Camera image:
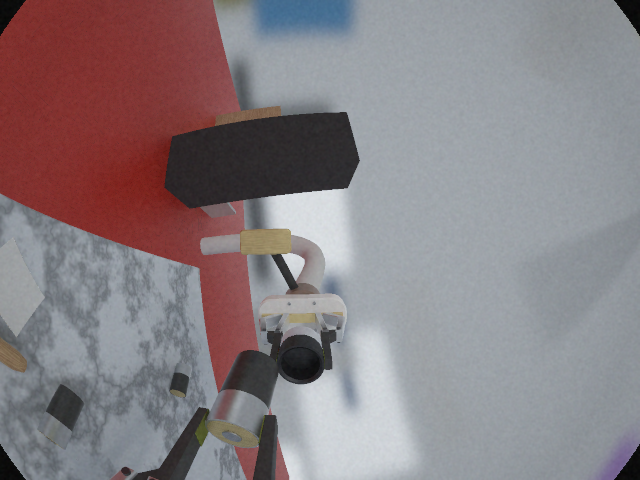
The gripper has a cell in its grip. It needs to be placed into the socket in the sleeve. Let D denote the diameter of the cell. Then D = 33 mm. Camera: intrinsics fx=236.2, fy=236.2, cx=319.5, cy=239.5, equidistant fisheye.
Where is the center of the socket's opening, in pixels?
(300, 365)

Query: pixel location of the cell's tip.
(257, 366)

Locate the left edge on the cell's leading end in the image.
(235, 360)

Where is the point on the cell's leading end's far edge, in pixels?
(256, 379)

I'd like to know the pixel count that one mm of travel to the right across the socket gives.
1.2

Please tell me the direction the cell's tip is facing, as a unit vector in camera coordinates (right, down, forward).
[0.04, -0.25, 0.97]

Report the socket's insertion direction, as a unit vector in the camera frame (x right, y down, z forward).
[-0.06, -0.02, 1.00]

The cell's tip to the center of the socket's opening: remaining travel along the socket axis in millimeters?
27.6 mm

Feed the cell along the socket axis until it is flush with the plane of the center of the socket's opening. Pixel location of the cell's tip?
(263, 349)

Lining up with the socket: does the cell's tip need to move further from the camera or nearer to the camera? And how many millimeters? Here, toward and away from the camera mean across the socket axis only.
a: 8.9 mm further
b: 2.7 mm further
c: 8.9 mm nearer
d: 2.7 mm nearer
a

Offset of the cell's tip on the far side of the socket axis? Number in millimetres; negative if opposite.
-8.9

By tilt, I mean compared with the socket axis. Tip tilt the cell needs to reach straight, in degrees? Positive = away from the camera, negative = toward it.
+14.0°

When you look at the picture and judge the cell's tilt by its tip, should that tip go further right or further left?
The tip should go further left.

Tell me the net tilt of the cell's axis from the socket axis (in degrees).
14.3
